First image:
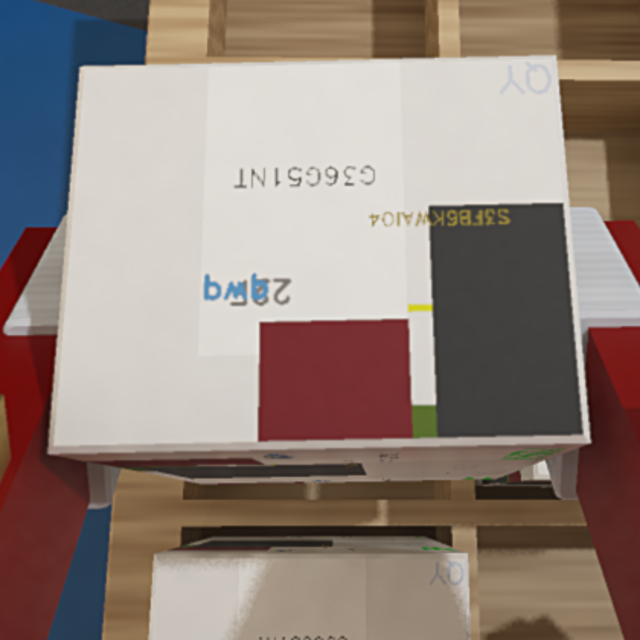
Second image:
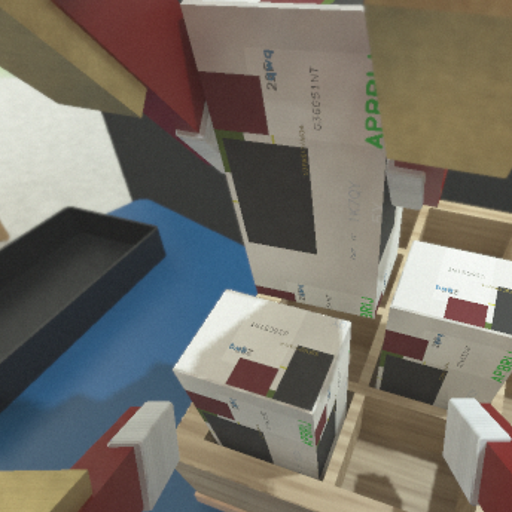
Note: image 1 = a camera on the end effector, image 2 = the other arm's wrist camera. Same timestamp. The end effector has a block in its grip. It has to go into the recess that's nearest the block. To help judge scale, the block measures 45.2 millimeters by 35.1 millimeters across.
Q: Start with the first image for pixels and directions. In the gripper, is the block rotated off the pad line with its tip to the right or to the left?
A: right

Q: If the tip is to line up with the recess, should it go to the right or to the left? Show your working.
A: Tip at (349, 366), recess at (318, 389)
Gap along the axis ≈ 40.2 mm
Pushed straight in, it lands at (346, 390)
Its miss has a component of 27.8 px to the right
Scale that way ≈ 5.11 px/mm
Offset = 27.8 / 5.11 = 5.4 mm
Answer: left

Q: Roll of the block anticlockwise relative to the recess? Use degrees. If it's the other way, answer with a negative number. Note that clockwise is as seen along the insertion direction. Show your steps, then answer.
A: Across its tip, its midline runs from (213, 369) to (485, 363)
Matched to the recess, that would run from (213, 367) to (485, 366)
So it's rolled about 1° anticlockwise
Answer: 1

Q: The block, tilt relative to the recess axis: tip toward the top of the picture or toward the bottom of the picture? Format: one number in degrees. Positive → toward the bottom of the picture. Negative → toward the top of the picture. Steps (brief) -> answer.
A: Tip at (349, 366)
50 mm back along its center line: (335, 312)
If it were straight, that would be at (354, 318)
The difference has a component of 6.0 px toward the top of the picture
At about 8.47 px/mm, that's 6.0 / 8.47 = 0.7 mm
Its tail end leans asin(0.7 / 50) = 1° that way, so its tip points toward the bottom of the picture
Answer: 1

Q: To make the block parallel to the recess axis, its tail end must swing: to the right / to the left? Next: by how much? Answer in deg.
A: right, 3°

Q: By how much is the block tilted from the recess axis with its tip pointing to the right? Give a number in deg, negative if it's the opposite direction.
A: 3
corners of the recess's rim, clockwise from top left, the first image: (194, 285), (445, 286), (451, 499), (182, 500)
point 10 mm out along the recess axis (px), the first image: (318, 384)
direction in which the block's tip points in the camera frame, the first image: [0.02, 0.36, 0.93]
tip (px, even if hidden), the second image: (329, 274)
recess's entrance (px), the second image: (319, 333)
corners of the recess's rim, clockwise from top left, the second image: (286, 290), (382, 315), (358, 383), (252, 352)
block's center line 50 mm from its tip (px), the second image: (321, 145)
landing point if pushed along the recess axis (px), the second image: (329, 336)

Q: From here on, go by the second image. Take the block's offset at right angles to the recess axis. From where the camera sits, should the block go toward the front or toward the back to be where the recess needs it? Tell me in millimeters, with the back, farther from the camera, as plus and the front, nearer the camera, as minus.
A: +2.2 mm

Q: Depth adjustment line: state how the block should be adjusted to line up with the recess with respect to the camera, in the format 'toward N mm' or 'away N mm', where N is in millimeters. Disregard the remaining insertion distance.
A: away 2.2 mm
